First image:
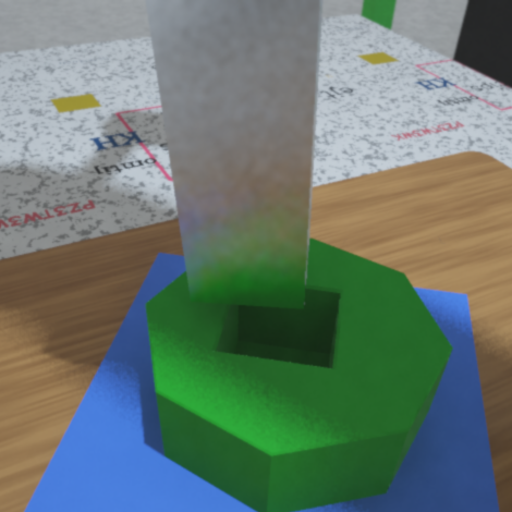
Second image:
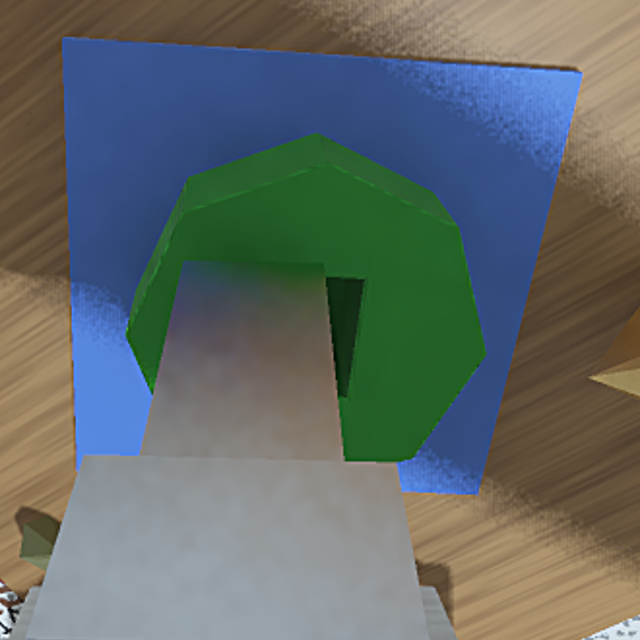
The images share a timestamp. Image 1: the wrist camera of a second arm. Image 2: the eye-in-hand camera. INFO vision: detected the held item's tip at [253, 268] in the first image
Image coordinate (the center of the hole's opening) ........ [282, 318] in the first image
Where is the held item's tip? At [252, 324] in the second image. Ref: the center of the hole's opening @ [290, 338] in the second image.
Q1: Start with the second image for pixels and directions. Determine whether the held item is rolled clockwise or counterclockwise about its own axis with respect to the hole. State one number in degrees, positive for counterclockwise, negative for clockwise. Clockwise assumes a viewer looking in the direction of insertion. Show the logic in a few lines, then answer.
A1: Across its leading end, its midline runs from [185, 322] to [320, 325]
Matched to the hole, that would run from [185, 319] to [319, 329]
So it's rolled about 4° counterclockwise
Answer: +4
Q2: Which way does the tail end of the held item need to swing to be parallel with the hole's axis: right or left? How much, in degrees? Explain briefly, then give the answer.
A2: Leading end at [252, 324]
50 mm back along its center line: [246, 432]
If it were straight, that would be at [257, 420]
The difference has a component of 12.5 px left
At about 4.61 px/mm, that's 12.5 / 4.61 = 2.7 mm
Its tail end leans asin(2.7 / 50) = 3° that way, so its leading end points right
Answer: right, 3 degrees
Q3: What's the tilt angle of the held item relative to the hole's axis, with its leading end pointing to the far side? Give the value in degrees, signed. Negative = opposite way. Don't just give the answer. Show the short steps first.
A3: If it were straight, the held item would be seen about 24° from end-on
It's seen about 28° from end-on
Its tail end leans 28 - 24 = 4° to the far side, so its leading end points to the near side
Answer: -4
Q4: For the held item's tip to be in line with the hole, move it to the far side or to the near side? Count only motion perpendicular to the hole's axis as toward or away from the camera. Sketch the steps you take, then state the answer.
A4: The second image: leading end at [252, 324], hole at [290, 338]
The first image: leading end at [253, 268], hole at [282, 318]
Let g be the gap along the axis, d the offset away from the second image's camera, and s the offset to the right in the second image
s ≈ -10.0 mm
In the second image it looks -5.2 mm out along the axis: 0.43 g + 0.9 d + 0.04 s = -5.2
In the first image it looks 16.0 mm out along the axis: 0.74 g - 0.67 d + 0.06 s = 16.0
Solving: g = 12.3 mm, d = -11.2 mm
Answer: far side
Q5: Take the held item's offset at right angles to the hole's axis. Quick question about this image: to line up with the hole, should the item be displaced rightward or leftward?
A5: It should be displaced rightward.
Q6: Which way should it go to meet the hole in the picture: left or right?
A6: Right
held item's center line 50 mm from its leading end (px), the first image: [248, 128]
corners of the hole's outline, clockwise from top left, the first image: [238, 276], [341, 291], [332, 366], [215, 349]
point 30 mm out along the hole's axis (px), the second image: [297, 389]
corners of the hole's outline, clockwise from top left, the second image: [228, 272], [364, 280], [347, 398], [221, 392]
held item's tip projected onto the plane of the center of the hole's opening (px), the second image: [251, 305]
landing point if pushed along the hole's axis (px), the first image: [252, 295]
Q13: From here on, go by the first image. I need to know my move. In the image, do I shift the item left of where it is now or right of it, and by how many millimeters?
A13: Right of it, 10.6 mm
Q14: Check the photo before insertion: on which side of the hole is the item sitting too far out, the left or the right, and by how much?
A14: The left, 10.6 mm
